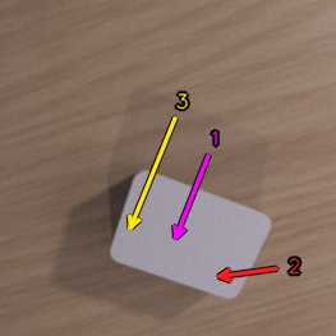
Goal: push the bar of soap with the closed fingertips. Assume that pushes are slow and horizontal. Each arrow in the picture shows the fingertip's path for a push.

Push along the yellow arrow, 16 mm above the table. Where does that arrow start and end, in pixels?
From [175, 118] to [130, 227]

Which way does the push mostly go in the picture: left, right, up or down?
down

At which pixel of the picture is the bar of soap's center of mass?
[186, 234]

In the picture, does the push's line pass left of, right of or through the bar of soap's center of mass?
Left of it

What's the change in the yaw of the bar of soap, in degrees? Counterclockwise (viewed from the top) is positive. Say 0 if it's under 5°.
37
